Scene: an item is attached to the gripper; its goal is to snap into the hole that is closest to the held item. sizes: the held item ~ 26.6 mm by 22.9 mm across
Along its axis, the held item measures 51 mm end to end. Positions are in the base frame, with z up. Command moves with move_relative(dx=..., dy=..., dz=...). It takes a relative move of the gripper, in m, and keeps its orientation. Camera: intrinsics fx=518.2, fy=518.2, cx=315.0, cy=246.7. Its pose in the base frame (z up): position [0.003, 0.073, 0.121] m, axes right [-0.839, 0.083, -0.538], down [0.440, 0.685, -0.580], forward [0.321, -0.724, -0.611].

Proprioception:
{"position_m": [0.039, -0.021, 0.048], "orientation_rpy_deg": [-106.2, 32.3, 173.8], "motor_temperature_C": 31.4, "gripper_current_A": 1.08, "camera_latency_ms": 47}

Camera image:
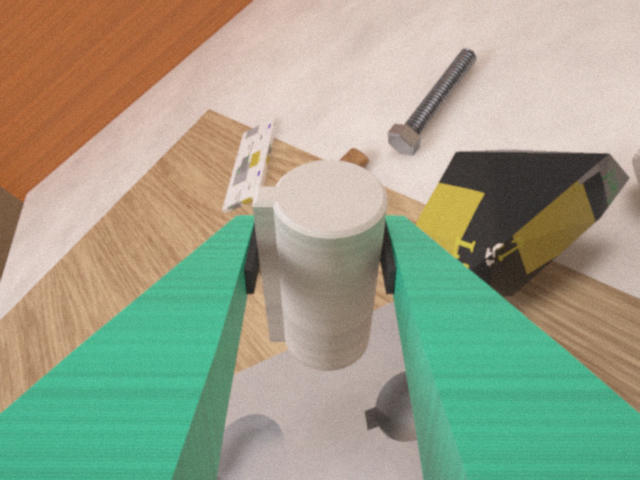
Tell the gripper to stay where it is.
move_relative(dx=0.000, dy=0.000, dz=0.000)
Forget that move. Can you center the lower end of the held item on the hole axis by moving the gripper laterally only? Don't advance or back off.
move_relative(dx=-0.001, dy=0.001, dz=0.000)
